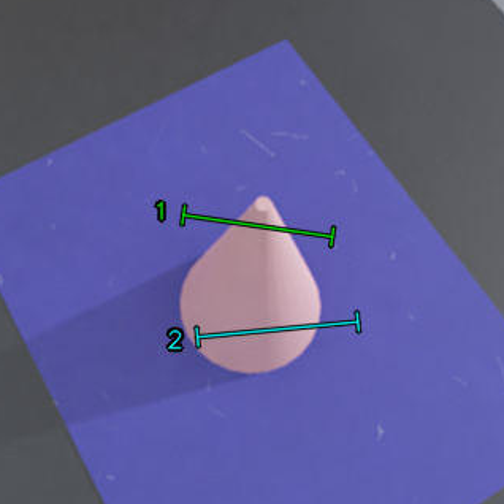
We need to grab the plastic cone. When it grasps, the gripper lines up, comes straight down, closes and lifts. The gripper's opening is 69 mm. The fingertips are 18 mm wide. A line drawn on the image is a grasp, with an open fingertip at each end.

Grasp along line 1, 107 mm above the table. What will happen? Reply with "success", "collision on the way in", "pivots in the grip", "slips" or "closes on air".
success
